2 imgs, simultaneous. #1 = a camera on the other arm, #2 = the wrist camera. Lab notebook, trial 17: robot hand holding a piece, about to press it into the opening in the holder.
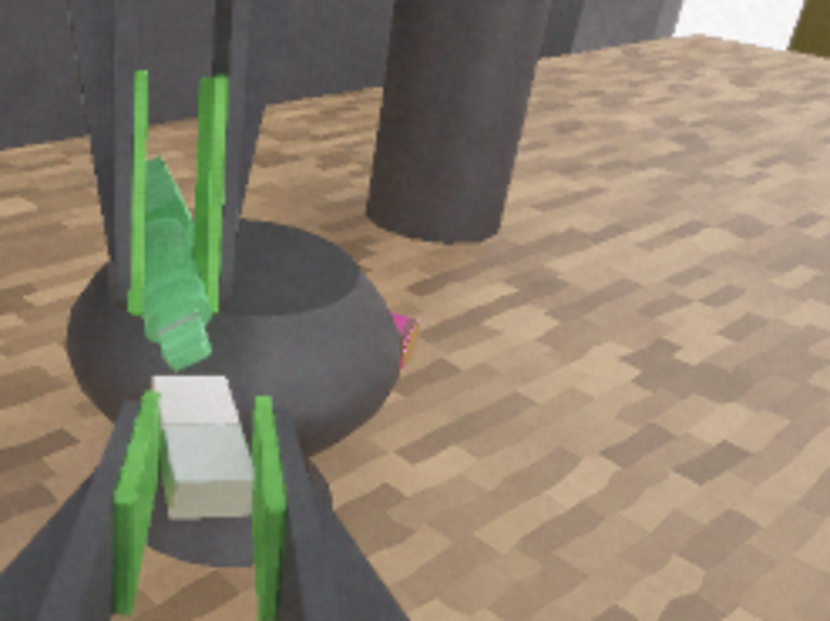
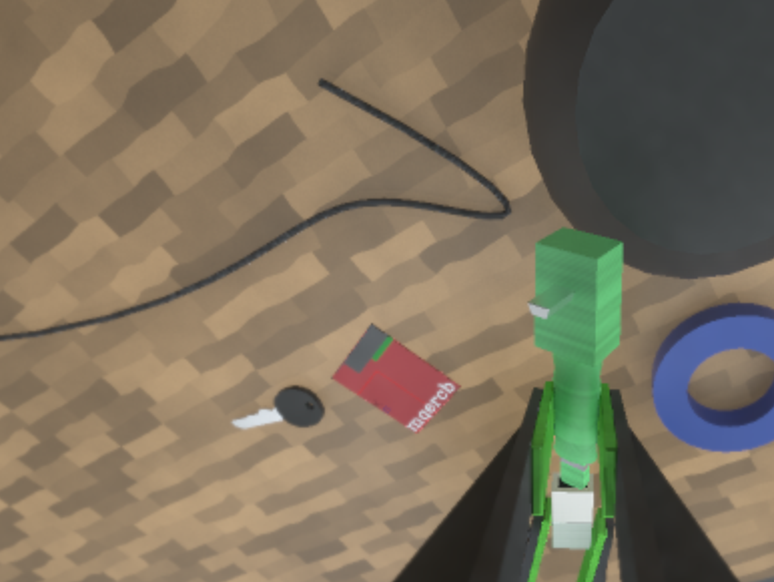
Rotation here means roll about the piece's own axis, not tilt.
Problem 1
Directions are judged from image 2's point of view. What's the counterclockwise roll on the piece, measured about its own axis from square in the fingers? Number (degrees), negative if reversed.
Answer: -31

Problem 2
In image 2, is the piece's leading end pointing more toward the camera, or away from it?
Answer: away

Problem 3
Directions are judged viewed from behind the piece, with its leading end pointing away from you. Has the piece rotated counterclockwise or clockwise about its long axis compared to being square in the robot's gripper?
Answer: clockwise

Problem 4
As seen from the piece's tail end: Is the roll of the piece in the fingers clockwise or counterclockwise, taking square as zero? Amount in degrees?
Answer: clockwise, 31 degrees
